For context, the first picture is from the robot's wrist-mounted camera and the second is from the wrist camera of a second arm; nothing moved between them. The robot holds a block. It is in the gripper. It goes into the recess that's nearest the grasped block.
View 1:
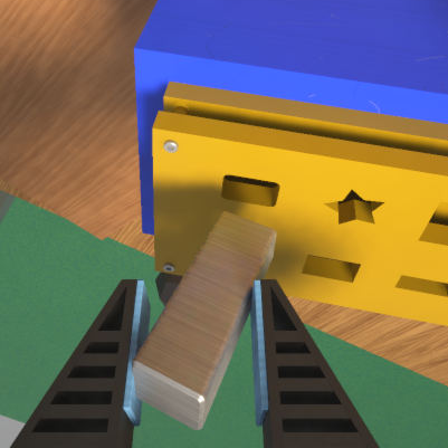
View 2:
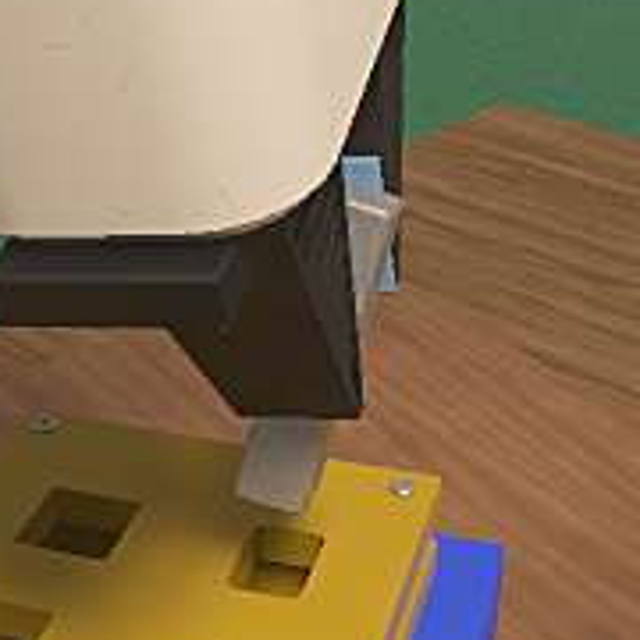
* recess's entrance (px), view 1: (249, 191)
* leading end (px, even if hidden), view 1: (247, 233)
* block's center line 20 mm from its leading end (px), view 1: (218, 291)
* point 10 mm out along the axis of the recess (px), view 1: (246, 220)
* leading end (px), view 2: (276, 489)
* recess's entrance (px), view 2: (276, 560)
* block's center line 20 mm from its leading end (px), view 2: (313, 365)
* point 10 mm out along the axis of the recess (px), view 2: (276, 508)
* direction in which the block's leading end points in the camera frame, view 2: [-0.27, 0.93, 0.23]
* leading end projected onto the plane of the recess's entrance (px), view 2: (277, 564)
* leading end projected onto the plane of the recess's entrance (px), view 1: (252, 190)
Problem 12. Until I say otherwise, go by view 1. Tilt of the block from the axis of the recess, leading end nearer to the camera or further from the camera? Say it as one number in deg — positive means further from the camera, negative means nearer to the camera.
12
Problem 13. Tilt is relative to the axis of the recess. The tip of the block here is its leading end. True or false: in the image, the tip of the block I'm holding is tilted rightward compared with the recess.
True
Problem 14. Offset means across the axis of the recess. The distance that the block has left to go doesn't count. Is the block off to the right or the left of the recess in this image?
The right
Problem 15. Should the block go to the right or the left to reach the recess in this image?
The left
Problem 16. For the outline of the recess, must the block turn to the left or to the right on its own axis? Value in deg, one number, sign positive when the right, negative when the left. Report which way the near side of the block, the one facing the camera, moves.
3
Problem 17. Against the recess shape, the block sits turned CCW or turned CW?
CCW
